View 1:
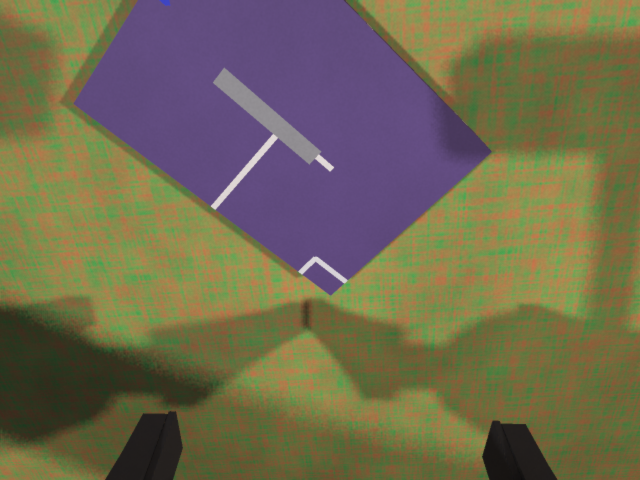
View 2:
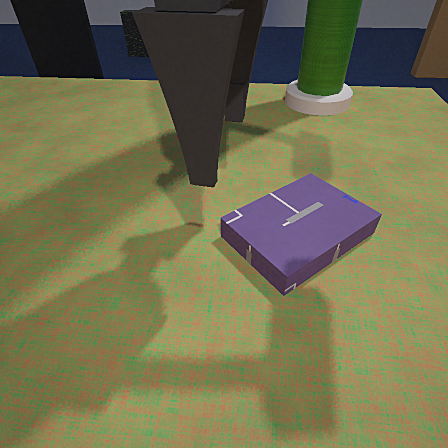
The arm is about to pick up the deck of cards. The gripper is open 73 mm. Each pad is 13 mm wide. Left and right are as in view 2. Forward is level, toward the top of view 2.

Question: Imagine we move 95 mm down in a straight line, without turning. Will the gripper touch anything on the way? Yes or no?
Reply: Yes
